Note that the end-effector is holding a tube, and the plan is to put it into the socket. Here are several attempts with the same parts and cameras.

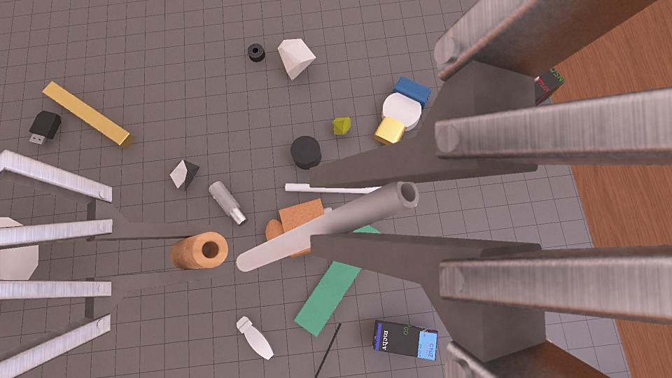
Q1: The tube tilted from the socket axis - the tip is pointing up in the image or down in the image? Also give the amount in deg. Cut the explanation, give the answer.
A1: Down, 8°
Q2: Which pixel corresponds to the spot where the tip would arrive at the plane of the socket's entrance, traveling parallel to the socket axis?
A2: [221, 264]

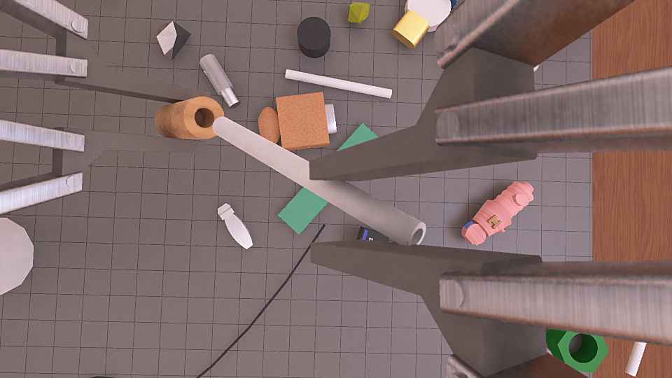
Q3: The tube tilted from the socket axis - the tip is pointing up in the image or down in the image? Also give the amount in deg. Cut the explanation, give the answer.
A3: Up, 19°
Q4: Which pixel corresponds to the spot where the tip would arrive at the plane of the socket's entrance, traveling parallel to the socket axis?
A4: [214, 126]

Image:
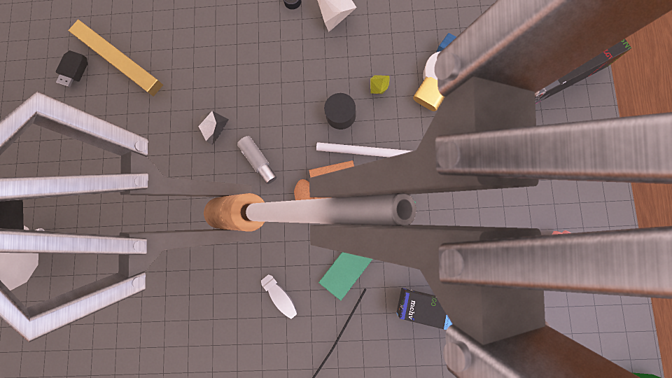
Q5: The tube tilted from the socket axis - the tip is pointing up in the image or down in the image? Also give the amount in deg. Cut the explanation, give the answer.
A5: 0°
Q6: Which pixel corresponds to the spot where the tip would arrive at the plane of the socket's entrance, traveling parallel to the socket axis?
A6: [249, 212]

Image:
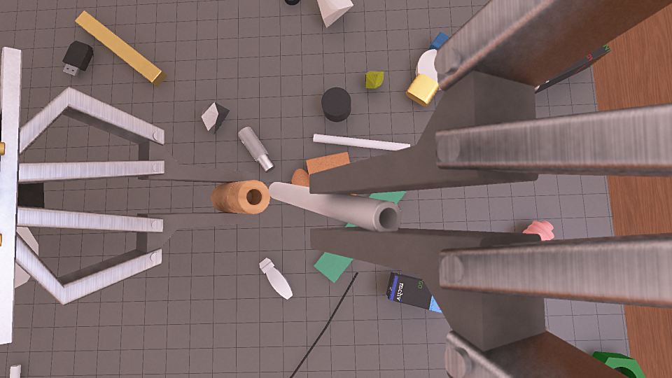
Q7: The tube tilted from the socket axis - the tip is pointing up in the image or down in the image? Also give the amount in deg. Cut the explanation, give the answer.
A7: Up, 5°
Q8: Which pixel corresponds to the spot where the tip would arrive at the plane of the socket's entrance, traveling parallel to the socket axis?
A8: [254, 191]

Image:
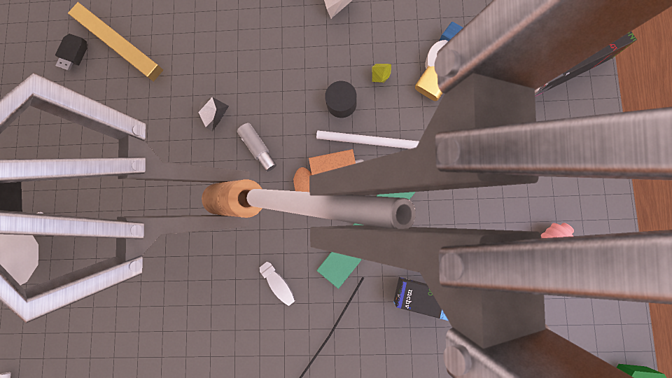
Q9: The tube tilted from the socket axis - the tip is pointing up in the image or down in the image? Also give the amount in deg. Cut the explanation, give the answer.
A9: Up, 3°
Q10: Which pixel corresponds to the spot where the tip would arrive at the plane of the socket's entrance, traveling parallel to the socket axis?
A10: [250, 197]

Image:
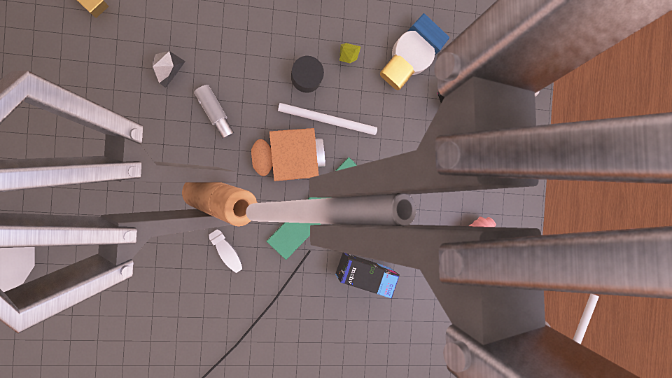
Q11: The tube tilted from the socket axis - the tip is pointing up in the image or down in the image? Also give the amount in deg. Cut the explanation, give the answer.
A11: Down, 8°
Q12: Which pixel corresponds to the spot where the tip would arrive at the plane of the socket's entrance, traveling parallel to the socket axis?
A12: [239, 206]

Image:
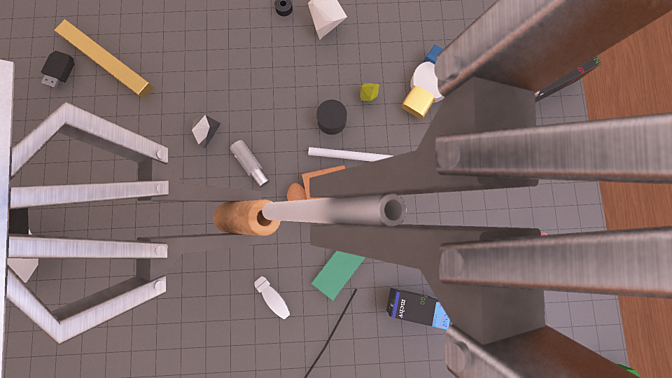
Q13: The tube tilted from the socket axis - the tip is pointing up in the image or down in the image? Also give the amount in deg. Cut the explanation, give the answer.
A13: 0°
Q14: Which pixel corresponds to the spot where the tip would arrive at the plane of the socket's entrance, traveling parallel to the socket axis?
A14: [259, 211]
